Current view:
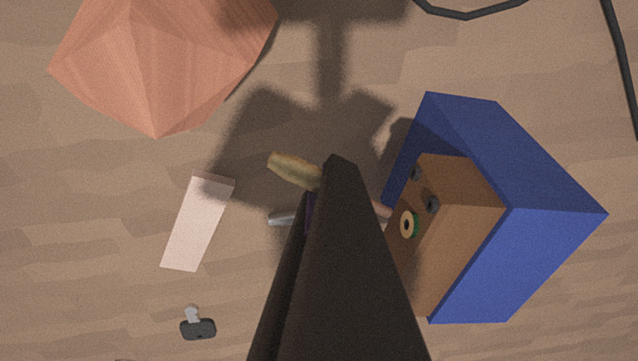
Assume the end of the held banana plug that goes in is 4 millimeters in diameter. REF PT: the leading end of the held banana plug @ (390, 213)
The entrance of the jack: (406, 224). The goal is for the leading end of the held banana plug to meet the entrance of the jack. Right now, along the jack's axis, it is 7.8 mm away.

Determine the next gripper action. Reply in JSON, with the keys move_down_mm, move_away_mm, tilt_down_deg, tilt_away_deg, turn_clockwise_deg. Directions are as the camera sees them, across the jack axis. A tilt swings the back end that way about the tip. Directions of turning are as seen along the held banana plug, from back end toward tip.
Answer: {"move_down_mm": 3.6, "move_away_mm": 2.1, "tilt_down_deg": 19, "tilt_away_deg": 4, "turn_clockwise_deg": 0}

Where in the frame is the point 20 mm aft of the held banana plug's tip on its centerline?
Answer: (343, 192)

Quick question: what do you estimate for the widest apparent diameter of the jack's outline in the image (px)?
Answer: 11 px

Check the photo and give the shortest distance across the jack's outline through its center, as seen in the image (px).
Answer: 5 px

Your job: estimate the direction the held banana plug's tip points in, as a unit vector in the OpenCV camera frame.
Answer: [0.87, 0.40, 0.28]

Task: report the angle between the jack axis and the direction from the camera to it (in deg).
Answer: 62°

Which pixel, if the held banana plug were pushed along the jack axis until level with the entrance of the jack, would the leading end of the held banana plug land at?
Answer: (409, 214)
